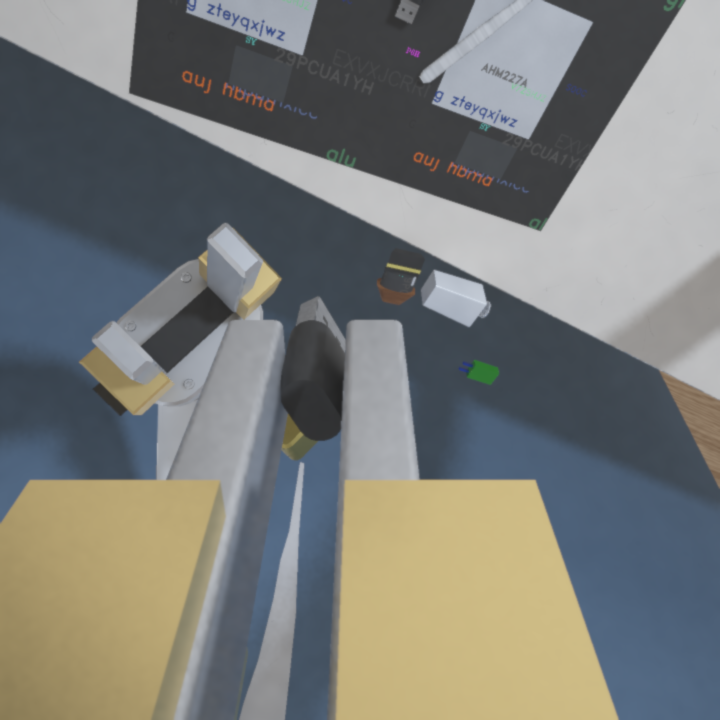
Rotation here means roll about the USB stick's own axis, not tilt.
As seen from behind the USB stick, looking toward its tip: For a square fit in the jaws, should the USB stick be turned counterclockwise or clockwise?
Clockwise
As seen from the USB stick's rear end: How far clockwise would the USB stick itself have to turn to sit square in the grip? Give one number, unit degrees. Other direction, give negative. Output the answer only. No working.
+27
